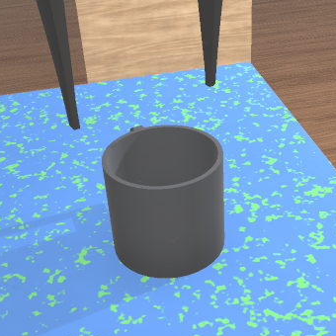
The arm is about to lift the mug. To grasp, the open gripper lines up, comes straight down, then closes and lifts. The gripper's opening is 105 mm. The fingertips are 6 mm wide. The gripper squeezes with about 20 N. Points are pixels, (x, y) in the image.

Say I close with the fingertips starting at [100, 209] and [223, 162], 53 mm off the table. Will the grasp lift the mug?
Yes.
